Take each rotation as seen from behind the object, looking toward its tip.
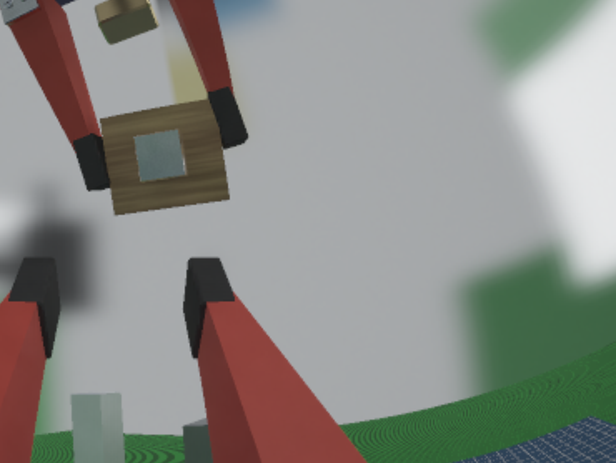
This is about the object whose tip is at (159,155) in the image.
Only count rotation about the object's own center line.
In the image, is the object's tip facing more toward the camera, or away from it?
Toward
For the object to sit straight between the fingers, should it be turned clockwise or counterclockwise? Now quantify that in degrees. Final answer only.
9° clockwise
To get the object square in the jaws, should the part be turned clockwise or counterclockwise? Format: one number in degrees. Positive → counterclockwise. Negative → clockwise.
-9
